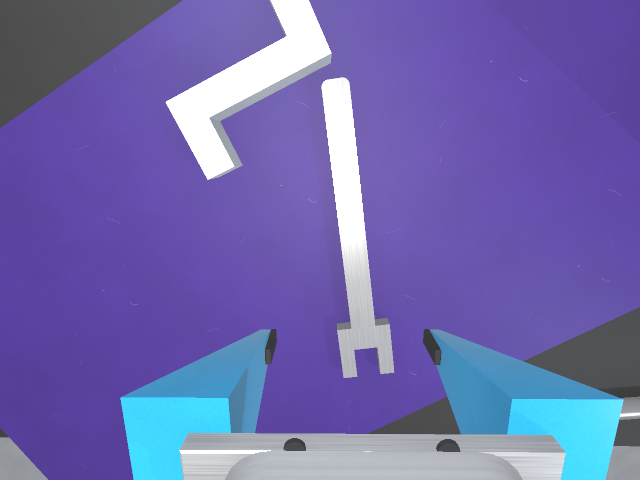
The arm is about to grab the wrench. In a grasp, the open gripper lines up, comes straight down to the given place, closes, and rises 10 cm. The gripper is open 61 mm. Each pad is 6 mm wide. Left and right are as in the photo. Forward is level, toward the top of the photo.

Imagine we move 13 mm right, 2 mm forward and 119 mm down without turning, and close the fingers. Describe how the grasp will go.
The fingers miss it, and close on air.

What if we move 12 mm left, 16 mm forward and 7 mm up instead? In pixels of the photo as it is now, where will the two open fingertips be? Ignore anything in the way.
[243, 306] and [400, 306]

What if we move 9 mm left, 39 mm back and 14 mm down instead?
[263, 393] and [389, 393]
